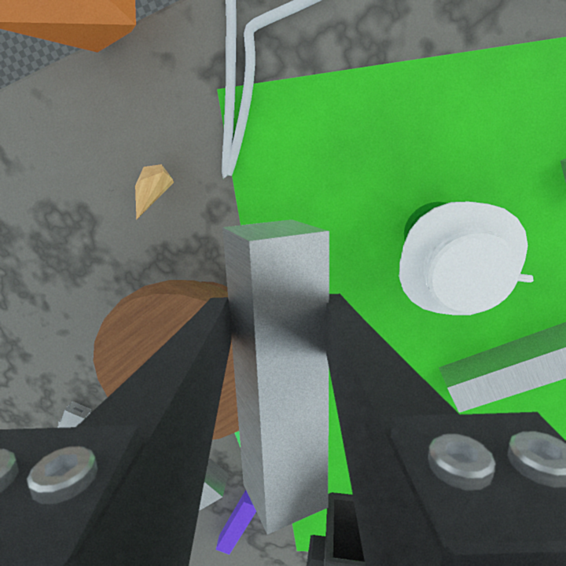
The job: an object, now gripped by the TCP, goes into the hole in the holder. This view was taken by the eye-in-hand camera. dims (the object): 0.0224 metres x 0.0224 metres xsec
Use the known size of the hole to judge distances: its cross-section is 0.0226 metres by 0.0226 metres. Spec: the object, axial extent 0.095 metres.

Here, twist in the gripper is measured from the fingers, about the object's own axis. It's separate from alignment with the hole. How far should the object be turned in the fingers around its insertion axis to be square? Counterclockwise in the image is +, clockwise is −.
-25°
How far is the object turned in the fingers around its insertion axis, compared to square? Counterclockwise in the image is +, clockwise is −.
25°
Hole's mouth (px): (368, 527)
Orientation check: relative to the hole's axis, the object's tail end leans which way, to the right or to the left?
Left
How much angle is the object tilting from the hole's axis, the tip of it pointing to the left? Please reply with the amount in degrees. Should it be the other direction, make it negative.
-2
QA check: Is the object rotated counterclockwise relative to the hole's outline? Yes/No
Yes
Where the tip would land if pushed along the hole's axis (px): (284, 500)
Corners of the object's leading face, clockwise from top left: (243, 484), (298, 463), (328, 507), (267, 534)
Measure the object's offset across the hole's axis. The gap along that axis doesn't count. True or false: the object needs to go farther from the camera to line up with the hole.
False
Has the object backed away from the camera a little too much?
Yes
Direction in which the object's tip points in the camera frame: [0.03, 0.95, 0.31]
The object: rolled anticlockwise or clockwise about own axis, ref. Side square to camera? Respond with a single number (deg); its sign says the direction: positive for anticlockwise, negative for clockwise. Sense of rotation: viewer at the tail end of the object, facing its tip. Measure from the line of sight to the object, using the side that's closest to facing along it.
23
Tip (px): (284, 495)
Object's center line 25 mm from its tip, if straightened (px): (284, 434)
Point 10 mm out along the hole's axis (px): (370, 503)
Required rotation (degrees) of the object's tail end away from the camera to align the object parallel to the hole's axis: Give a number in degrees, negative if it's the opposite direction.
3
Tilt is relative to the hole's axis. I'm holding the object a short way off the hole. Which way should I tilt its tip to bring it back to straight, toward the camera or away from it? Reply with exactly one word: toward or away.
toward
